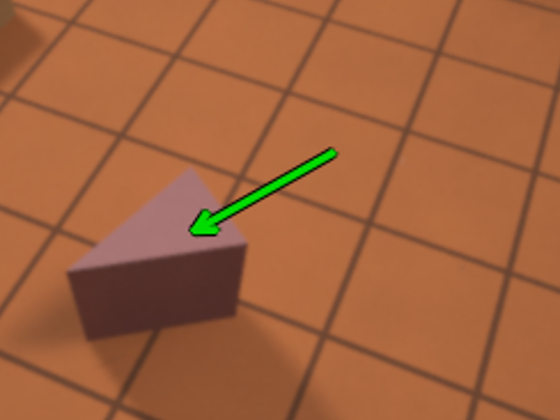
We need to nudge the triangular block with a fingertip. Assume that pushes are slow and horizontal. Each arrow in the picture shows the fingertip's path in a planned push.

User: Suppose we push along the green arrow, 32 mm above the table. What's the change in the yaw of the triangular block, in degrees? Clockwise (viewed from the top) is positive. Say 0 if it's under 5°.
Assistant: 0
